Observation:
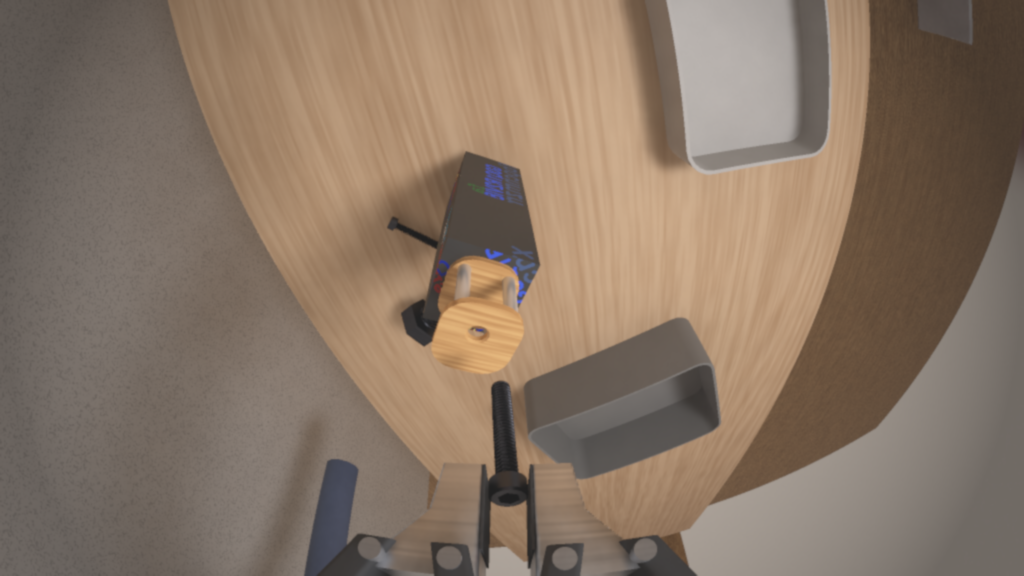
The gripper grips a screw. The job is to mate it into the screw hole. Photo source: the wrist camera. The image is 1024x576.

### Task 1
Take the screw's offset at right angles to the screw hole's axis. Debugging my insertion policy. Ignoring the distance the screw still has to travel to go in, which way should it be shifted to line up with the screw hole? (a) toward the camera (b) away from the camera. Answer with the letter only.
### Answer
a
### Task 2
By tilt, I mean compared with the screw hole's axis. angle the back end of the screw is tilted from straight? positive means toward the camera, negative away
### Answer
+10°
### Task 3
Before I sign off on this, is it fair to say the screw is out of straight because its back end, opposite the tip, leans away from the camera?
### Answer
No
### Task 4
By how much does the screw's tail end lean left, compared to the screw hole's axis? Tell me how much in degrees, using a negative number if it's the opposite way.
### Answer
-1
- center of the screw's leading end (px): [500, 387]
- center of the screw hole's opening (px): [477, 334]
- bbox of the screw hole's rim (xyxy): [467, 327, 487, 341]
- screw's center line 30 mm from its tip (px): [506, 467]
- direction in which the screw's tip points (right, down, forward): [-0.07, -0.45, 0.89]
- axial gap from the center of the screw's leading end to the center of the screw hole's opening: 18 mm
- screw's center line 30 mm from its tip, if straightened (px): [504, 477]
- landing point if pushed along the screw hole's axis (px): [498, 343]
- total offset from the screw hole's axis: 8 mm
